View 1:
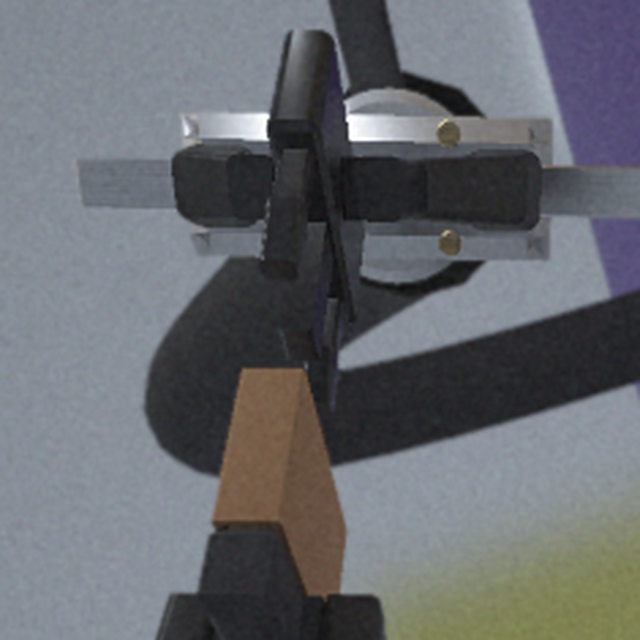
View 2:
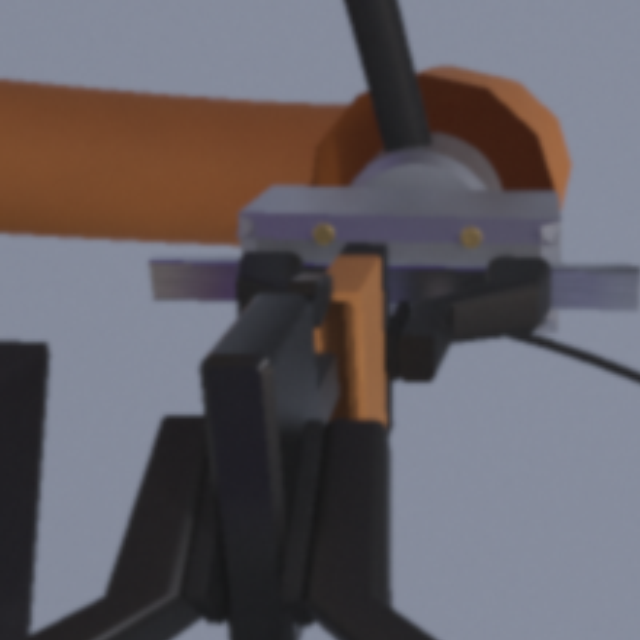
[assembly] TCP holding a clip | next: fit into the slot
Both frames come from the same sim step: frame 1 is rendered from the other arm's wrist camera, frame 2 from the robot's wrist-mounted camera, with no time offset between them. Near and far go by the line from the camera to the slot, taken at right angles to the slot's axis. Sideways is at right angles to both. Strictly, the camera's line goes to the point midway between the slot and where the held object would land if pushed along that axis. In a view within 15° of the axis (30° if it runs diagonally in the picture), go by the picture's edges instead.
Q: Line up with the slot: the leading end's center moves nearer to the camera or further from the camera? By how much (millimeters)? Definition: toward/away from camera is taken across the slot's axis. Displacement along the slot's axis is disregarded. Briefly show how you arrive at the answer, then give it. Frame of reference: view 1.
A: View 1: leading end at (299, 346), slot at (301, 458)
View 2: leading end at (323, 373), slot at (340, 402)
Let g be the gap along the axis, d the offset away from view 1's camera, and s the offset to the right in view 1
s ≈ -2.6 mm
In view 1 it looks 15.2 mm out along the axis: 0.81 g - 0.59 d - 0.01 s = 15.2
In view 2 it looks -3.0 mm out along the axis: 0.42 g + 0.68 d + 0.6 s = -3.0
Solving: g = 11.9 mm, d = -9.4 mm
Answer: 9.4 mm further
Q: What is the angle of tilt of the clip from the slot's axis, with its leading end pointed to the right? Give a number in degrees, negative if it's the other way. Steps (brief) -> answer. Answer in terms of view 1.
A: Leading end at (299, 346)
30 mm back along its center line: (320, 204)
If it were straight, that would be at (323, 204)
The difference has a component of 3.0 px to the left
At about 6.7 px/mm, that's 3.0 / 6.7 = 0.4 mm
Its back end leans asin(0.4 / 30) = 1° that way, so its leading end points to the right
Answer: 1
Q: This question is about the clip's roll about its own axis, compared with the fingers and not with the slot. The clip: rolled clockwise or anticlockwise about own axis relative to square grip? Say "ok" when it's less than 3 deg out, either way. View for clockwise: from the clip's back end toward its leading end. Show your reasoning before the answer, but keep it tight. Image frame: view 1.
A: Across its leading end, its midline runs from (282, 346) to (315, 346)
Square in the fingers, that would run from (282, 346) to (315, 346)
So it's rolled about 0°
Answer: ok
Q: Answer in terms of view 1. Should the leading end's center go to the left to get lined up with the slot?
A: no
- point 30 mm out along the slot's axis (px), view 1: (324, 305)
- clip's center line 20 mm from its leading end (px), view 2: (295, 428)
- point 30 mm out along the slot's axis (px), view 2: (302, 487)
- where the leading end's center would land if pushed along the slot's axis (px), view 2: (337, 346)
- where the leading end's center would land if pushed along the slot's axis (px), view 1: (288, 413)
